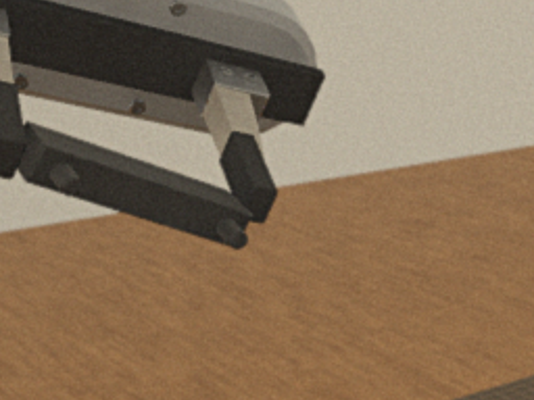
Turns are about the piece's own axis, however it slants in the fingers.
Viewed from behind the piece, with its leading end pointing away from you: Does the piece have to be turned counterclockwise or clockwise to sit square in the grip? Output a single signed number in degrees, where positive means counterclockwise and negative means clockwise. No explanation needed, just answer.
-9
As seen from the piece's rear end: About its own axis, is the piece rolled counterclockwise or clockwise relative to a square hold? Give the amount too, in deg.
Counterclockwise, 9°
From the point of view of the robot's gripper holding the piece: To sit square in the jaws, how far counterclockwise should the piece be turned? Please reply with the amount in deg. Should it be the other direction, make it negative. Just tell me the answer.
-9
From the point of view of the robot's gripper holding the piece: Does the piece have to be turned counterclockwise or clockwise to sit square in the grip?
Clockwise
